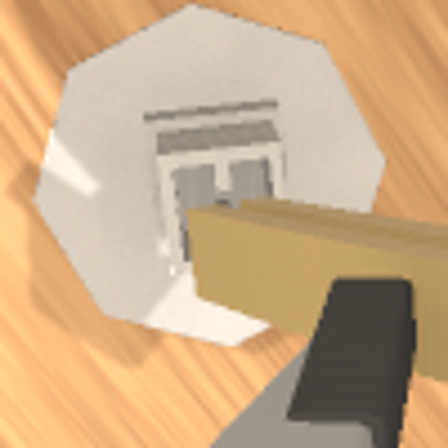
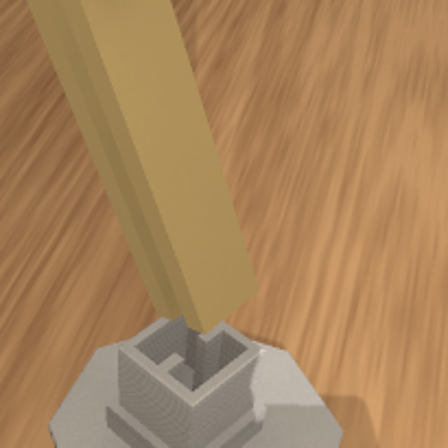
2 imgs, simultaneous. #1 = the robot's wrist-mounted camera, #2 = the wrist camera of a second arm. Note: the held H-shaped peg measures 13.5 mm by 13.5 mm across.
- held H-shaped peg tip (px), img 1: [231, 246]
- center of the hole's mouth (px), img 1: [226, 209]
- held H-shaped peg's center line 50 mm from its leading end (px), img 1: [415, 292]
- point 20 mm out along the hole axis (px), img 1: [235, 246]
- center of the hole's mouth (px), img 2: [191, 347]
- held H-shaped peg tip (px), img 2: [207, 302]
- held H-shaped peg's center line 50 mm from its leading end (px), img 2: [106, 23]
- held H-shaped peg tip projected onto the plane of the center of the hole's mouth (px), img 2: [203, 339]
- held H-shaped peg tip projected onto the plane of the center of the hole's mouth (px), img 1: [227, 228]
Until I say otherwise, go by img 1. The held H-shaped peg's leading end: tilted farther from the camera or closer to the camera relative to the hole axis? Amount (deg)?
farther, 5°
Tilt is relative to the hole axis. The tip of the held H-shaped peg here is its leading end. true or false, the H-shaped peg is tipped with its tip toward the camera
false
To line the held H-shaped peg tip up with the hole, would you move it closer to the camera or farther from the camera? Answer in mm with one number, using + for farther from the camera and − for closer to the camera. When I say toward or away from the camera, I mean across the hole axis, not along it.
-3.1
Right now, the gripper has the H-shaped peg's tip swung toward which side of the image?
Left
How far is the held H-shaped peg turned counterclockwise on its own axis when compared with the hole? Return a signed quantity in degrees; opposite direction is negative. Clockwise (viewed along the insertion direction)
-3
